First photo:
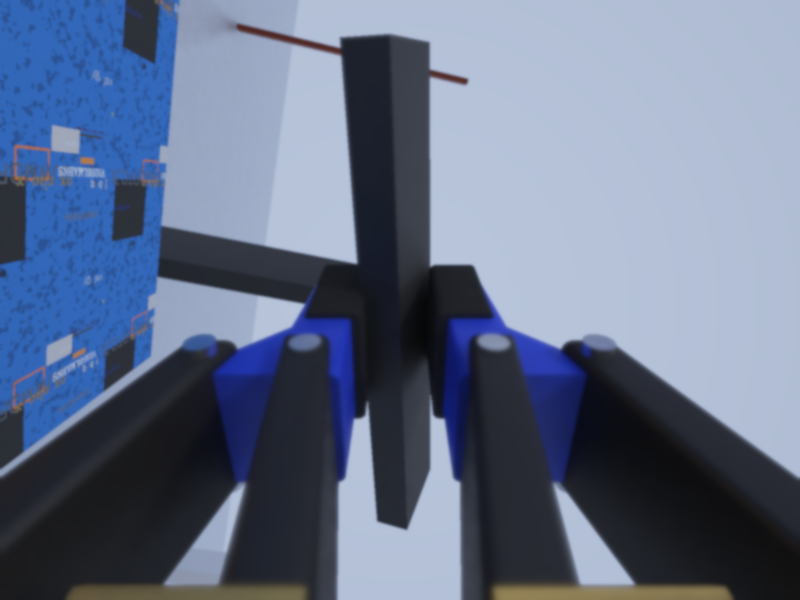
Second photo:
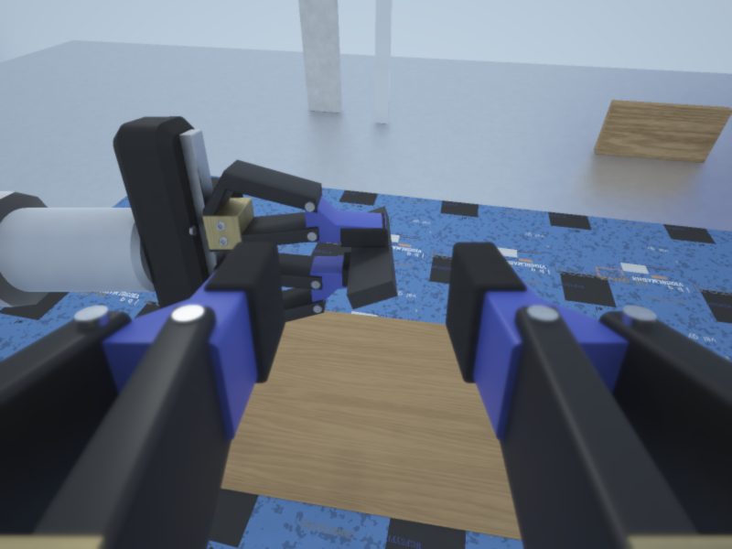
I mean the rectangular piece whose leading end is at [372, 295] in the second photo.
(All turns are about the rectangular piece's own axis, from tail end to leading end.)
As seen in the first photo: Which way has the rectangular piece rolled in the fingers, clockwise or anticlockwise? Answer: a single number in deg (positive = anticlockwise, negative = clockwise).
-19
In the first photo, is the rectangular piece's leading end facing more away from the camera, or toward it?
Away
